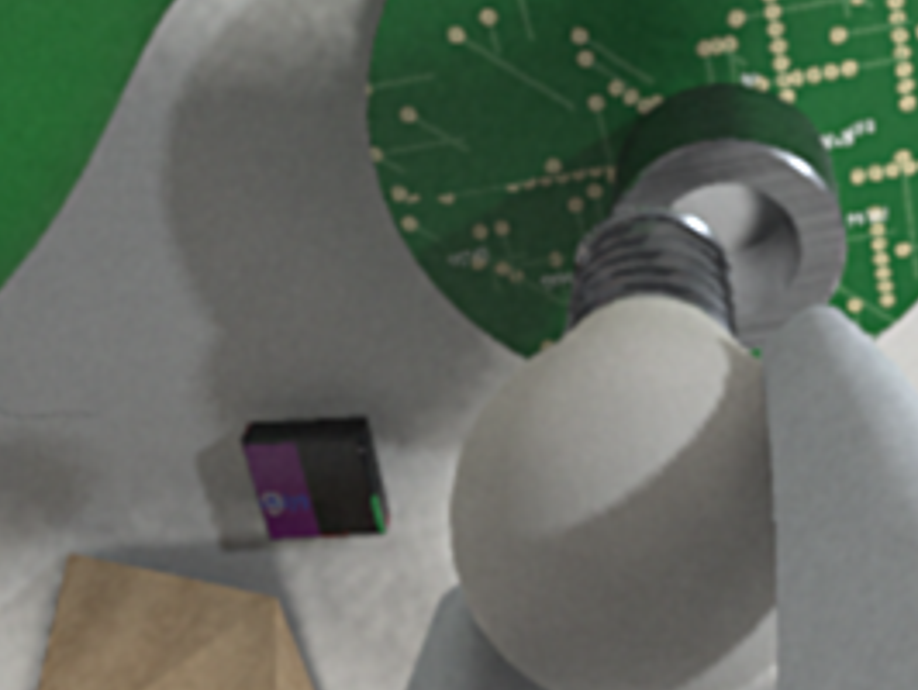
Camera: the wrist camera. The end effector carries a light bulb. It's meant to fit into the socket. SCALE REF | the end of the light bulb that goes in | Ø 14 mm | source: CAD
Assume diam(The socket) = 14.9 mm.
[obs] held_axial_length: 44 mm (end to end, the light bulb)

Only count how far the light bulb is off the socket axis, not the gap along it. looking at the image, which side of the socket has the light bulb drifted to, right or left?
left
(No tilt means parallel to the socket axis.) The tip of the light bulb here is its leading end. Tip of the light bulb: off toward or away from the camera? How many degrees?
Toward, 5°
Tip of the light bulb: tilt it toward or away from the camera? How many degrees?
Away, 5°
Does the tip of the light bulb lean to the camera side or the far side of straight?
It leans to the camera side, by 5°.
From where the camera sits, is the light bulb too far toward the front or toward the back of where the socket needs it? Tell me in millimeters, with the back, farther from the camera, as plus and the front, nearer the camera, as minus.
-6.2 mm
